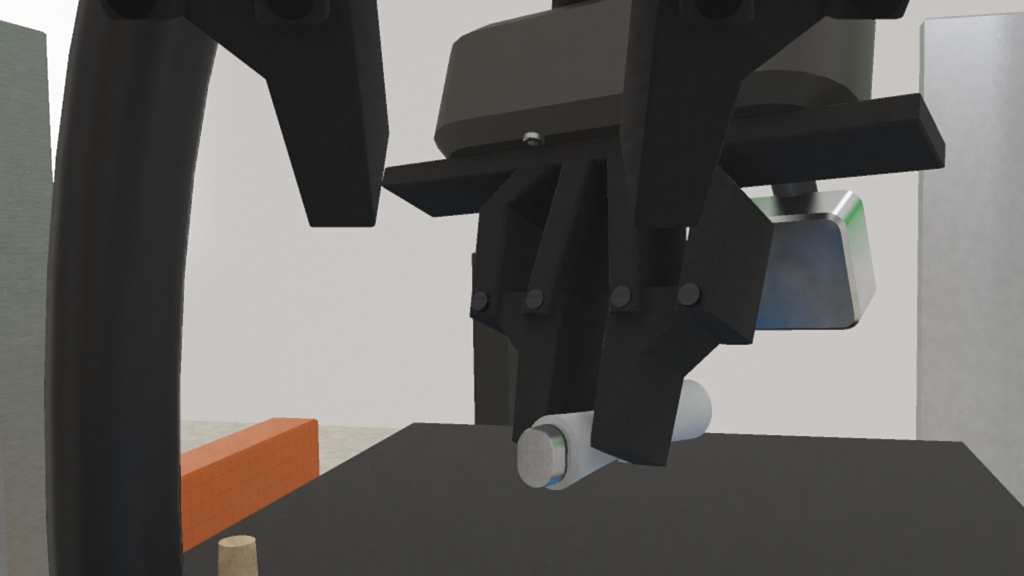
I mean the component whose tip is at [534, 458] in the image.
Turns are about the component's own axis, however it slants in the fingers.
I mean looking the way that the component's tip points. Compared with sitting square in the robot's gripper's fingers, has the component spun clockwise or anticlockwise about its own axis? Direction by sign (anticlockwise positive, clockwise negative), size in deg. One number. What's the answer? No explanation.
4
